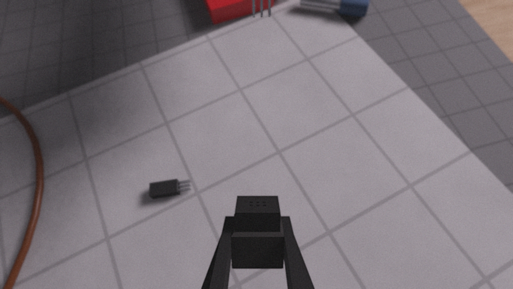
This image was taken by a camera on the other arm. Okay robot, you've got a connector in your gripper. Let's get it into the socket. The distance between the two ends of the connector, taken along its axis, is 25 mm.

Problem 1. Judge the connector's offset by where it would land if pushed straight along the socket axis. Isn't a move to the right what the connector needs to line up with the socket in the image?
No
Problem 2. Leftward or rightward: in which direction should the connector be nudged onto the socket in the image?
Leftward
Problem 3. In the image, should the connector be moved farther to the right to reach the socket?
No
